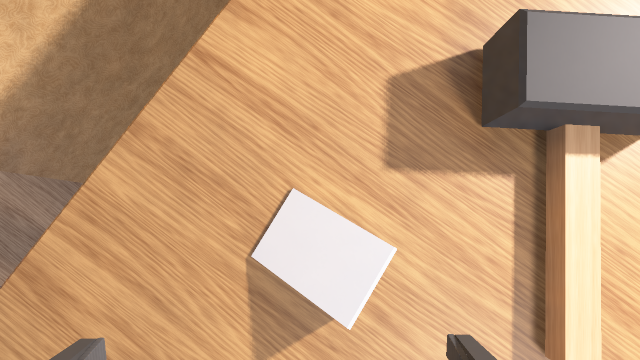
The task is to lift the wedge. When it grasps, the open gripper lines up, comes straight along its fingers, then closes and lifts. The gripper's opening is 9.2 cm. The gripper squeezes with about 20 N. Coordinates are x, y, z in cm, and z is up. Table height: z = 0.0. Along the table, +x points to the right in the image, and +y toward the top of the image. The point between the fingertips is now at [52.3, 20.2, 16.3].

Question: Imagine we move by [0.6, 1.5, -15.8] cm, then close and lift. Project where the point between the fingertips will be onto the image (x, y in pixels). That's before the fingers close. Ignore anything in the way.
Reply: [307, 247]

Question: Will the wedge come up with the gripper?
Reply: No

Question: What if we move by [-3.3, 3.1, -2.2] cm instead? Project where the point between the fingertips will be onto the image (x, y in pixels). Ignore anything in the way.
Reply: [183, 228]

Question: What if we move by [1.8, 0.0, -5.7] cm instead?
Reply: [333, 302]

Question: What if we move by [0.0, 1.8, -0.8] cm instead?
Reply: [280, 273]

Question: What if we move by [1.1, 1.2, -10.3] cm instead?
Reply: [314, 260]
